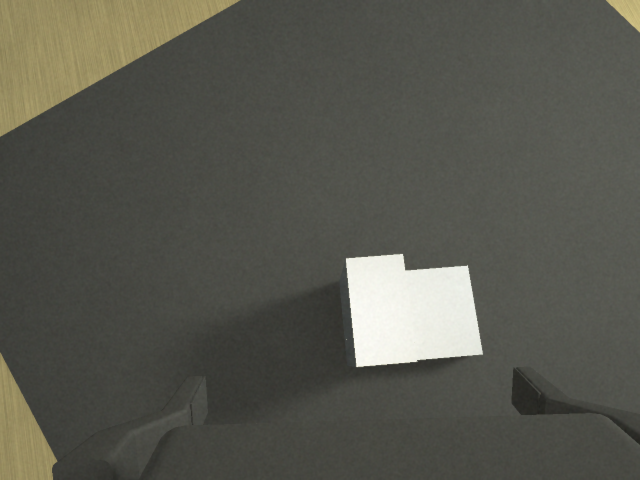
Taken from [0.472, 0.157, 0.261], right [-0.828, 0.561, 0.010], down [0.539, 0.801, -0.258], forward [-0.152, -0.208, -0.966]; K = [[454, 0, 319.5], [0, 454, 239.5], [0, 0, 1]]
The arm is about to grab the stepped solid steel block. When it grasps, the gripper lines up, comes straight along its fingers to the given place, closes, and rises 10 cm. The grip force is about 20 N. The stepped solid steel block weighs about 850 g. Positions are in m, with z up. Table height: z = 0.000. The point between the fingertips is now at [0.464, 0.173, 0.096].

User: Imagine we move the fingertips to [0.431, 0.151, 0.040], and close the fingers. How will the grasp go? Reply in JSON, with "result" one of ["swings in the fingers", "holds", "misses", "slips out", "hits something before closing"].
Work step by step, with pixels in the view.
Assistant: Open fingertips: [269, 304] and [487, 299]
Their height above the table: 0.040 m
Way in: clear.
The fingers overlap it by 0.025 m from their tips.
Width at the pads: 0.026 m
Once gripped, the pads press on it head-on.
Weight: about 850 g
Center of mass: [392, 314]
The pads can hold that.
Answer: {"result": "holds"}

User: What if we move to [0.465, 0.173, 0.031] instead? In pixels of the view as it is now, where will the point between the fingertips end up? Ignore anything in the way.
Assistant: [346, 382]

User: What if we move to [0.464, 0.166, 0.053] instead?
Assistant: [341, 368]

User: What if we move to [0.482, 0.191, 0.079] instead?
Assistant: [344, 456]

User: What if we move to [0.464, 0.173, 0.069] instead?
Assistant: [353, 385]

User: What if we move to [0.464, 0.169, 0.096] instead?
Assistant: [353, 378]

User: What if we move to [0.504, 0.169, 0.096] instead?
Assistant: [256, 448]

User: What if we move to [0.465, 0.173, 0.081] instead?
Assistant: [356, 387]

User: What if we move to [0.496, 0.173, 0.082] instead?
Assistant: [285, 437]
